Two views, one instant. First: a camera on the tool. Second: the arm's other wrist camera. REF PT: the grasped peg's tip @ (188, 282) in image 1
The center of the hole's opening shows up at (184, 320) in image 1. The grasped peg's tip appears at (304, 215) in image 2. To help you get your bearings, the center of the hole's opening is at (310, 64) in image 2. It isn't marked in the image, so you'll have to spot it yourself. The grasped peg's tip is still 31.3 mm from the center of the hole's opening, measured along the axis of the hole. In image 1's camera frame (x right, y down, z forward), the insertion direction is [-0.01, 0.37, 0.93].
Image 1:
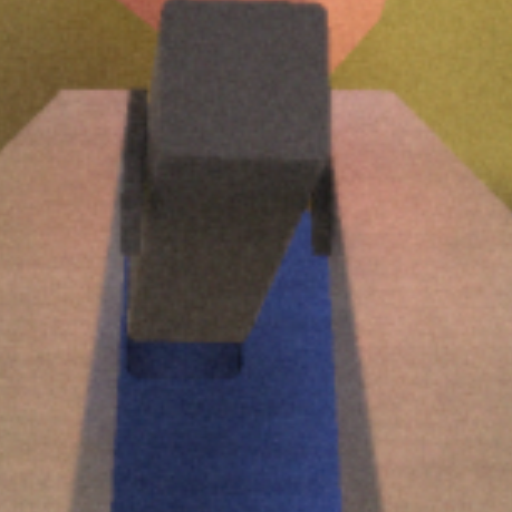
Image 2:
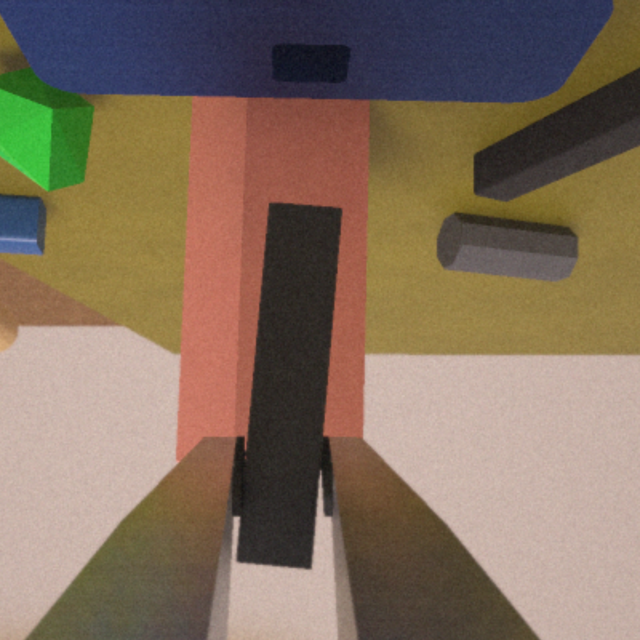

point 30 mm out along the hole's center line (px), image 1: (186, 270)
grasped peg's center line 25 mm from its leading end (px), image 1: (206, 220)
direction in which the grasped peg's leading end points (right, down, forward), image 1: [-0.07, 0.41, 0.91]
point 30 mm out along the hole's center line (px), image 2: (306, 211)
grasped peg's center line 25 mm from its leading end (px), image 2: (293, 344)
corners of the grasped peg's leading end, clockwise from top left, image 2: (268, 201), (343, 207), (338, 227), (269, 221)
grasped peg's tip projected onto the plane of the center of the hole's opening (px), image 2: (309, 60)
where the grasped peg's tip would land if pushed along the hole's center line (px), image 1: (186, 333)
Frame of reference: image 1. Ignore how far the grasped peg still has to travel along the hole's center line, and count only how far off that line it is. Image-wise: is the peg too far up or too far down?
Too far down
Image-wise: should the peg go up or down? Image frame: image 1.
Up
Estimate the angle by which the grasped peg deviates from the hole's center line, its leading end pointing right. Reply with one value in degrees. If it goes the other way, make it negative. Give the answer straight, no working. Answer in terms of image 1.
-3
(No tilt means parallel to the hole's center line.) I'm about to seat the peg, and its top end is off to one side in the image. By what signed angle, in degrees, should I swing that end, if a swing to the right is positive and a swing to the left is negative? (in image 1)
-3°
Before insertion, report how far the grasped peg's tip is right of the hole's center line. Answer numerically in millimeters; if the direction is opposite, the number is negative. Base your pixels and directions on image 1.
0
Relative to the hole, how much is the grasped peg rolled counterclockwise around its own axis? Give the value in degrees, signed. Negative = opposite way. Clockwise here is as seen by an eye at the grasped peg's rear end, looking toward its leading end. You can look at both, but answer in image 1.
0
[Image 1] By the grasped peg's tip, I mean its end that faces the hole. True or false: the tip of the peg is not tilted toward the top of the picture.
True
